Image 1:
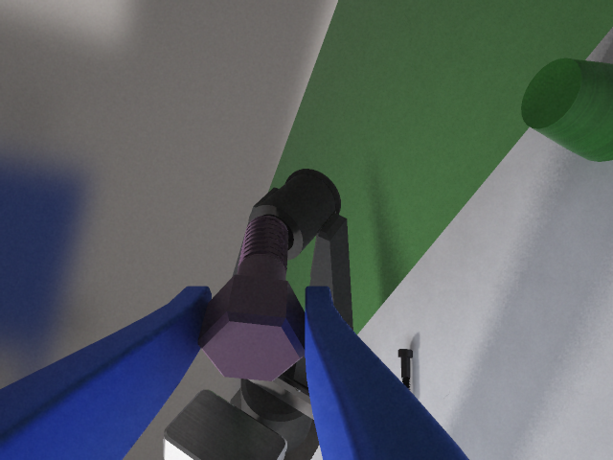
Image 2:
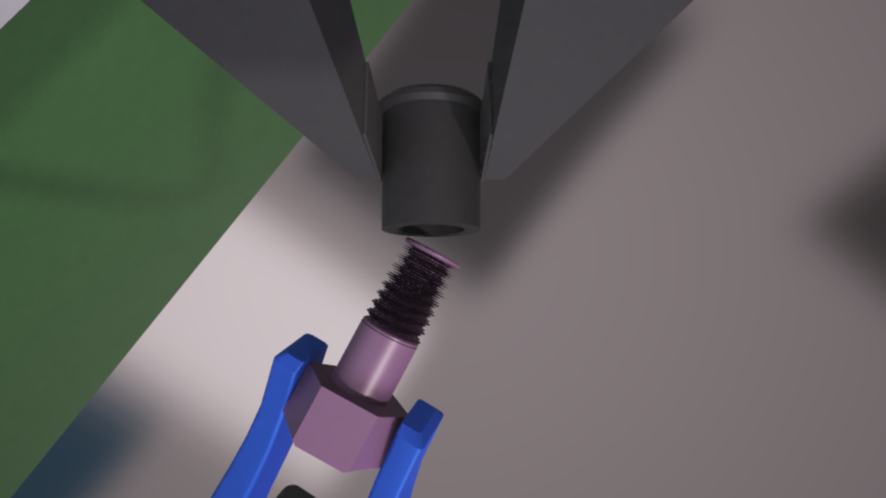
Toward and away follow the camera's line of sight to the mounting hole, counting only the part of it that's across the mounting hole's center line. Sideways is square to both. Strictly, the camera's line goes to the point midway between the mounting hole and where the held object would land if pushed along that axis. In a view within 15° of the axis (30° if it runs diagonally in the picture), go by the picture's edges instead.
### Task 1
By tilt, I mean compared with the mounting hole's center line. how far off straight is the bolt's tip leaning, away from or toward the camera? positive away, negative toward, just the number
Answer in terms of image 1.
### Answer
+19°
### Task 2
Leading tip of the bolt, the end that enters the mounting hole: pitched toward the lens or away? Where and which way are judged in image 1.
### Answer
Away
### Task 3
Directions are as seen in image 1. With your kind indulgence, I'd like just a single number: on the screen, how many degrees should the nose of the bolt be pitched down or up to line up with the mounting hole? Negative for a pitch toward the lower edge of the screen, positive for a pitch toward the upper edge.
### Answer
-22°
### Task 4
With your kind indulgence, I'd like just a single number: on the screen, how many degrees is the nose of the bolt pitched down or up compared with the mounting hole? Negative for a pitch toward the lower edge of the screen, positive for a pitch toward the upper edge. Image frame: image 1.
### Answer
+22°
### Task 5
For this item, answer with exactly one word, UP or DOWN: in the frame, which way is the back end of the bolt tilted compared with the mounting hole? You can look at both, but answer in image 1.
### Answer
DOWN
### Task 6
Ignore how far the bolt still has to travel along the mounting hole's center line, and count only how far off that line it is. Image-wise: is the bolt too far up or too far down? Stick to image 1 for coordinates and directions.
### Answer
Too far up
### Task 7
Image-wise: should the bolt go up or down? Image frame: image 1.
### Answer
Down
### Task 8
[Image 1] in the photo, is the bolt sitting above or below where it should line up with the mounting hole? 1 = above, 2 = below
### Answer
1
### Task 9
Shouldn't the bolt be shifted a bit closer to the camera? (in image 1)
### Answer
No
